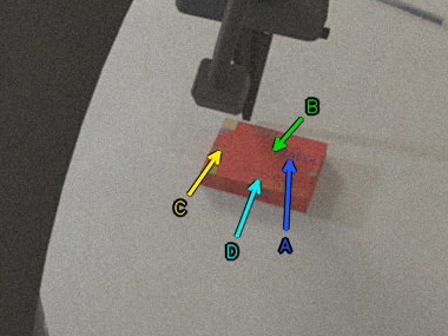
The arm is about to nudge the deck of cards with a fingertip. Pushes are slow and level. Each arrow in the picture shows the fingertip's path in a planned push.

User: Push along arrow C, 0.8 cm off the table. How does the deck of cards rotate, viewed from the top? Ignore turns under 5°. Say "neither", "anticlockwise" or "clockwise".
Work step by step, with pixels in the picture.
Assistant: The push goes from (189, 194) to (218, 152).
In the picture, it goes mostly up.
The center of mass is at (264, 164).
The push's line passes left of the center of mass.
Pushing up, left of the center of mass, turns it clockwise.
Answer: clockwise
